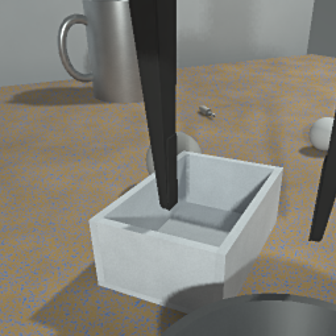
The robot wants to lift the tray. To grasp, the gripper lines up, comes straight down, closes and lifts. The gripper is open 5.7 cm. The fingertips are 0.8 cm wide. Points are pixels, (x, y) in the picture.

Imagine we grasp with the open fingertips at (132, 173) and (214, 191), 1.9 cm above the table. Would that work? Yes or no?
Yes
